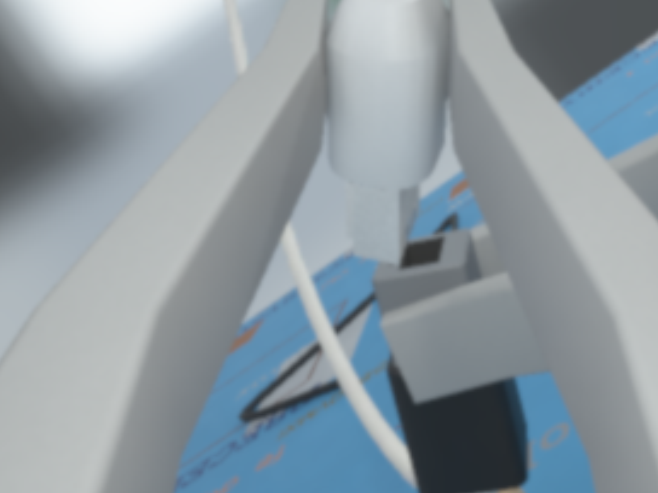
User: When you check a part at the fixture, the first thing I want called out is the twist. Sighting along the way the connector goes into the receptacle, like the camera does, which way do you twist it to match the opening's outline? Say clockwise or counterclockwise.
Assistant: counterclockwise
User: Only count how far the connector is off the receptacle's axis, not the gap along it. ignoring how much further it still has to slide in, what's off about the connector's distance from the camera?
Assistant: it's too close
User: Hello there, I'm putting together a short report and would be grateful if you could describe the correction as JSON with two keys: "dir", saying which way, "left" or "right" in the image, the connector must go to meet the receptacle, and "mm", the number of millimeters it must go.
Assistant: {"dir": "right", "mm": 4.7}
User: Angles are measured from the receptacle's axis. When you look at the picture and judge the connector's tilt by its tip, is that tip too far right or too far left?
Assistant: The tip is too far left.
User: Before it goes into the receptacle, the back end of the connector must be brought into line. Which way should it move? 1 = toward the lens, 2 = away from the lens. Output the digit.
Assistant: 2
